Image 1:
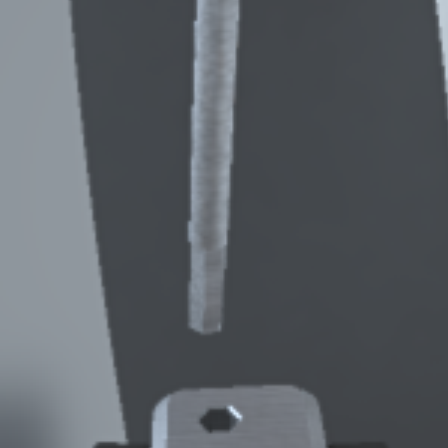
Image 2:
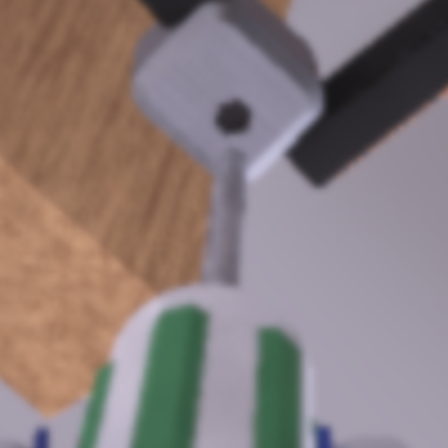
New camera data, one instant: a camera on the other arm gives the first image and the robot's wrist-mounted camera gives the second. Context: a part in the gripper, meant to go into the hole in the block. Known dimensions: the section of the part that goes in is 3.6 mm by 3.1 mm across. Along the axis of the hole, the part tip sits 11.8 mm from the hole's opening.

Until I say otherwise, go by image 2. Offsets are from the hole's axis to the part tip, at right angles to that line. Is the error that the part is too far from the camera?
Yes

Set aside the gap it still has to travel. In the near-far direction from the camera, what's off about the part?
It's too far from the camera.

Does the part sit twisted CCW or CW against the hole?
It sits twisted 20° CCW.

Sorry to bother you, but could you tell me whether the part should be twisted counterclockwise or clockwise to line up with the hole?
Clockwise

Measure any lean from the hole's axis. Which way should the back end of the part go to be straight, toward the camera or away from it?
Away from the camera, by 3°.

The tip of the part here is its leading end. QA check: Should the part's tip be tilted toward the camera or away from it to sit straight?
The tip should be tilted 3° toward the camera.

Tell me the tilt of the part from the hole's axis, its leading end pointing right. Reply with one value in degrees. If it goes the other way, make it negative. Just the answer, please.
+3

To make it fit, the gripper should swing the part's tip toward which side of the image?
Left

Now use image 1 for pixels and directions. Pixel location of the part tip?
(206, 325)

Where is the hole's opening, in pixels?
(219, 418)

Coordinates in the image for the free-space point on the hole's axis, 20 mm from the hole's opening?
(209, 262)

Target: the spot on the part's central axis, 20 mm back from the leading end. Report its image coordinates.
(211, 145)

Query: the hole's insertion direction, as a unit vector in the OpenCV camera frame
[0.00, 0.90, 0.44]

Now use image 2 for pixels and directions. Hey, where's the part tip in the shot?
(232, 161)

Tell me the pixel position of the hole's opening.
(232, 117)

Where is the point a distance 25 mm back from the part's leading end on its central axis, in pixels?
(225, 230)

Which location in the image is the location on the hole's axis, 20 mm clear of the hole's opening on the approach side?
(237, 174)

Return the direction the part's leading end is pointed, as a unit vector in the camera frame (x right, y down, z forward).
[0.04, -0.18, 0.98]

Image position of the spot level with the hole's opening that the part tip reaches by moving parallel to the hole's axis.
(230, 128)

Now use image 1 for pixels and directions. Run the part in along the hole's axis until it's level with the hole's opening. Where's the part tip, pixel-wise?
(212, 412)
